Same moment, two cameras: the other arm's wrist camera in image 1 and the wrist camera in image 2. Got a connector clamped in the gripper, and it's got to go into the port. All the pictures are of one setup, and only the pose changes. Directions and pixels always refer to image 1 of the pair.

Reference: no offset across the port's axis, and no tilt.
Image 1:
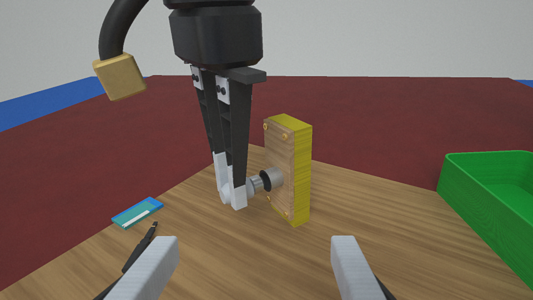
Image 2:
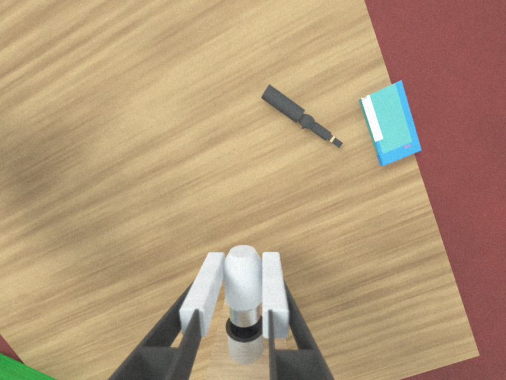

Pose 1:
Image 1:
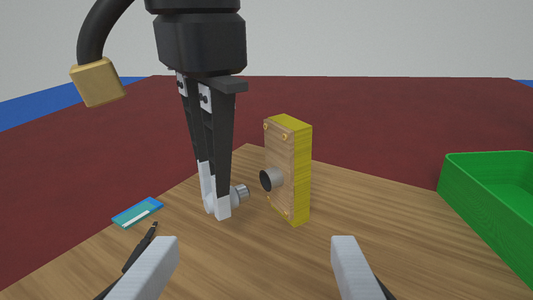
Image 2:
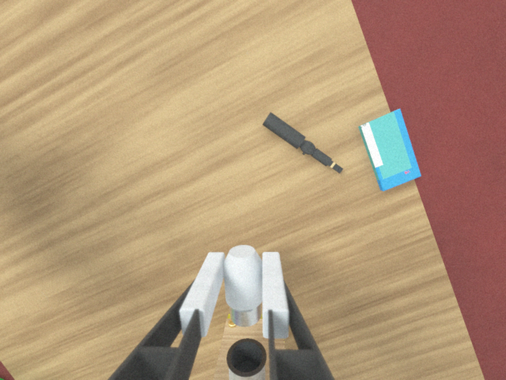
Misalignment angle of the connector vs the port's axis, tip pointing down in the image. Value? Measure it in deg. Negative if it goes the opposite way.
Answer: 1

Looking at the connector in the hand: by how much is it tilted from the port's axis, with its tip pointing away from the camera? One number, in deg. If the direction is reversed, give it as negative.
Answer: 2

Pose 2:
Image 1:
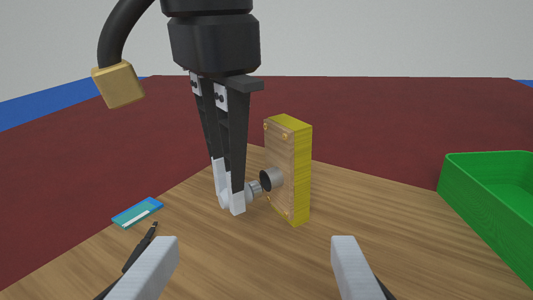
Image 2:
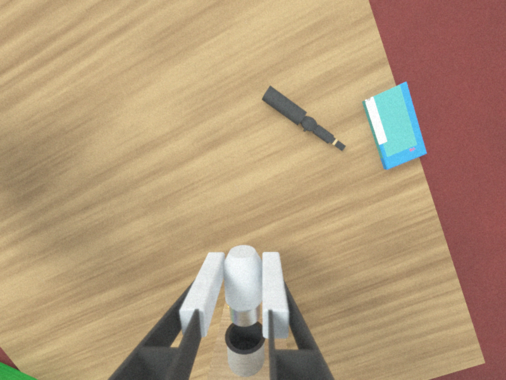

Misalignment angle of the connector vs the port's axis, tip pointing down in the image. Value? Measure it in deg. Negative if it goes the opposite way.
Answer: 1

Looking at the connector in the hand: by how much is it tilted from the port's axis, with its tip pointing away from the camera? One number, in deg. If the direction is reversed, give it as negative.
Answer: 1

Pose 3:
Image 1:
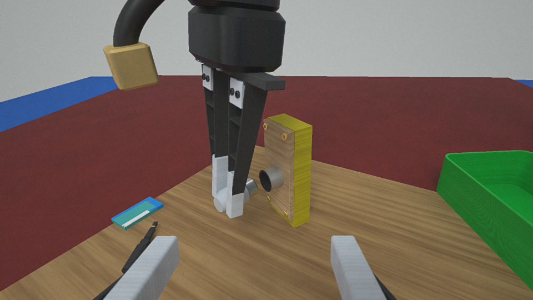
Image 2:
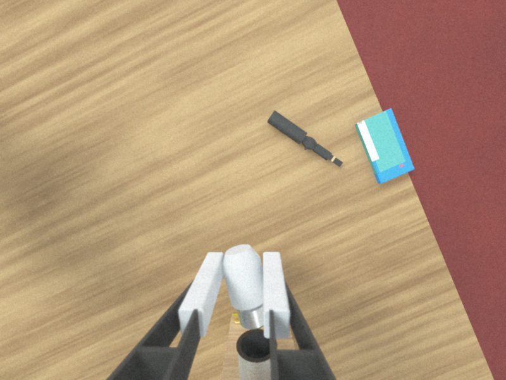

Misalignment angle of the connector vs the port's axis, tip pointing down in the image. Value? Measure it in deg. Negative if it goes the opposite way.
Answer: -8

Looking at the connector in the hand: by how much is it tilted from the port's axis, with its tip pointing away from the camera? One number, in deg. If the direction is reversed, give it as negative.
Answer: 10

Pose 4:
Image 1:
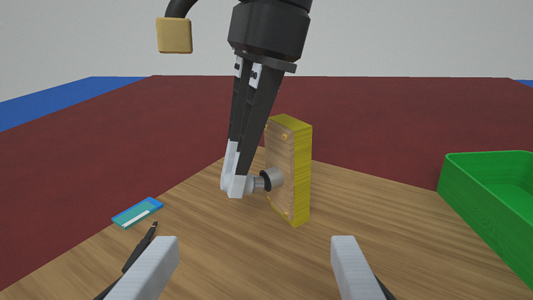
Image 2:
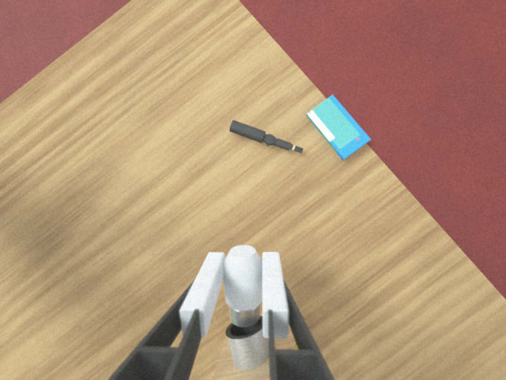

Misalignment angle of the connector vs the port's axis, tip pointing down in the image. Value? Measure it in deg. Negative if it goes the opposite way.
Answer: 22

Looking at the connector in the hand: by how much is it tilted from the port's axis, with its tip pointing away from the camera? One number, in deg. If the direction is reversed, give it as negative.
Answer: 0
